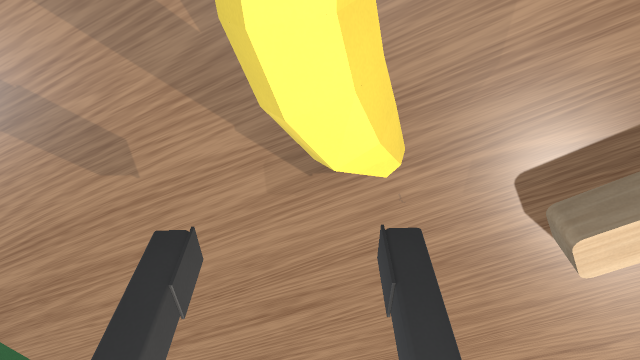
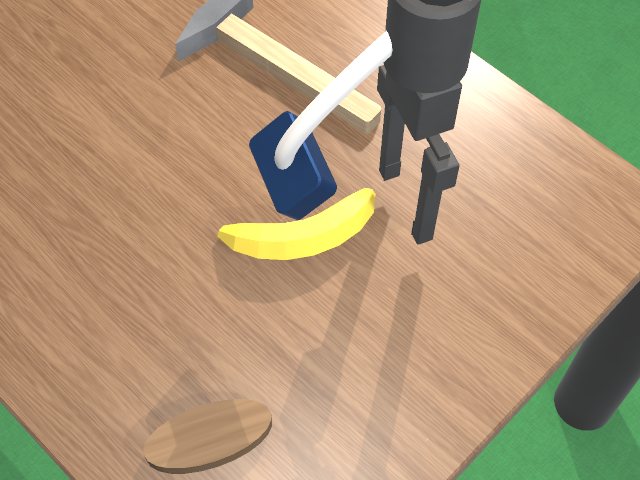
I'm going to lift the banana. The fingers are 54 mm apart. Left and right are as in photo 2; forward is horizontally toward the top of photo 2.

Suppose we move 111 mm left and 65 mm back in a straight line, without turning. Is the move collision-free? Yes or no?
No
